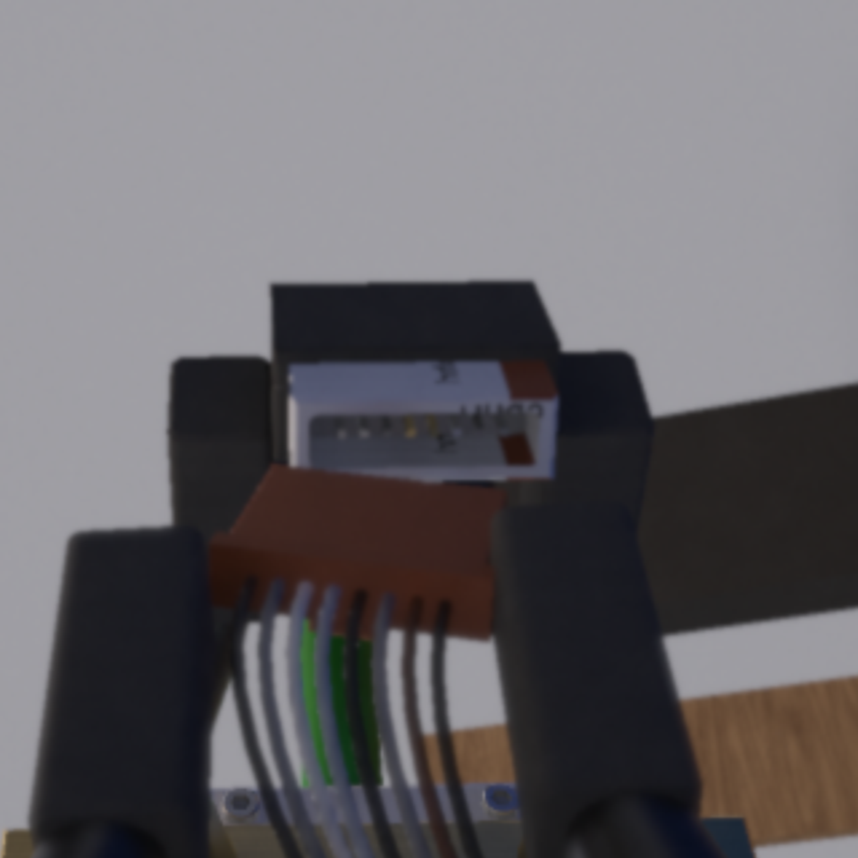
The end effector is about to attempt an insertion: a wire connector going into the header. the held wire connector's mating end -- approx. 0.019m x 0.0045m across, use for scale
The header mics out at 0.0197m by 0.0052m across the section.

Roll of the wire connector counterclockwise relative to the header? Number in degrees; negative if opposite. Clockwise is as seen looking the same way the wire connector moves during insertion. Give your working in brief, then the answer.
Across its leading end, its midline runs from [272, 488] to [507, 515]
Matched to the header, that would run from [272, 489] to [507, 513]
So it's rolled about 1° clockwise
So: -1

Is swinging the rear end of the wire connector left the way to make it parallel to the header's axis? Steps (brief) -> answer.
Leading end at [387, 501]
10 mm back along its center line: [364, 555]
If it were straight, that would be at [398, 565]
The difference has a component of 31.7 px left
At about 13.47 px/mm, that's 31.7 / 13.47 = 2.4 mm
Its rear end leans asin(2.4 / 10) = 14° that way, so its leading end points right
So: no

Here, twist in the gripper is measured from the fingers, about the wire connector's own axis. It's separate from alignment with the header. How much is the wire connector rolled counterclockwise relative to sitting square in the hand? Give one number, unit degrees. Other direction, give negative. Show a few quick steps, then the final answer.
Across its leading end, its midline runs from [272, 488] to [507, 515]
Square in the fingers, that would run from [272, 497] to [507, 505]
So it's rolled about 5° clockwise
So: -5

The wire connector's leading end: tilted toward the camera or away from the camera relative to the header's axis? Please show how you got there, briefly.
Leading end at [387, 501]
10 mm back along its center line: [364, 555]
If it were straight, that would be at [398, 565]
The difference has a component of 13.3 px toward the camera
At about 11.77 px/mm, that's 13.3 / 11.77 = 1.1 mm
Its rear end leans asin(1.1 / 10) = 6° that way, so its leading end points away from the camera
So: away

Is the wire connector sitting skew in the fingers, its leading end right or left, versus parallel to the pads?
right

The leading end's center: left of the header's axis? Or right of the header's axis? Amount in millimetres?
left, 3.9 mm

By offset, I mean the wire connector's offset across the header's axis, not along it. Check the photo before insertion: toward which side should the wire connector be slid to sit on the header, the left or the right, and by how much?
The right, 3.9 mm

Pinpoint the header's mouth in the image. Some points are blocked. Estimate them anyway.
[424, 440]

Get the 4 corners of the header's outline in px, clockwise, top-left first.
[308, 415], [540, 411], [537, 466], [308, 469]

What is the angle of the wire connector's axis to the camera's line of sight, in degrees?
26°

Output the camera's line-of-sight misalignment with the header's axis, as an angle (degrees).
27°

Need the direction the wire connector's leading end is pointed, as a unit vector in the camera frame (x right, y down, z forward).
[0.24, -0.30, 0.93]

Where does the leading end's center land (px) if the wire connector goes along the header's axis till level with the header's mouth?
[378, 443]
